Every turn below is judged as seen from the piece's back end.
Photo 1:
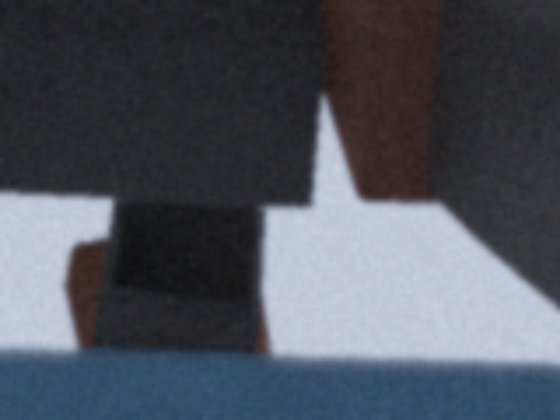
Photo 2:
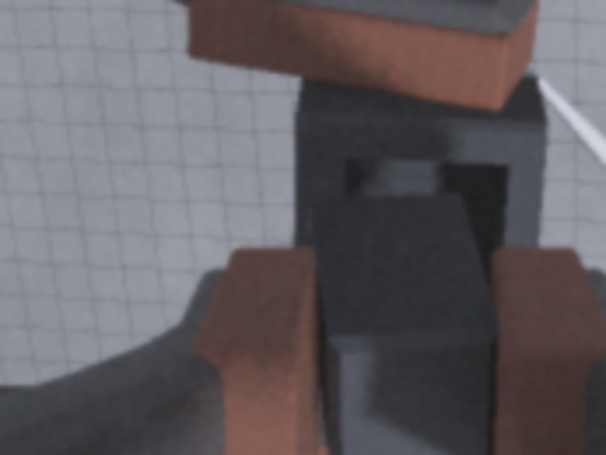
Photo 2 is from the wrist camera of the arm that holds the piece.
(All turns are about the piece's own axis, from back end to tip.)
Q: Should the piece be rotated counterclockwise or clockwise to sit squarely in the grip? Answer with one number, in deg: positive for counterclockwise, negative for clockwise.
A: 0.3
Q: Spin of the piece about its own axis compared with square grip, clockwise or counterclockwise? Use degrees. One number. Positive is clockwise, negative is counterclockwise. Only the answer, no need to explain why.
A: 0.3
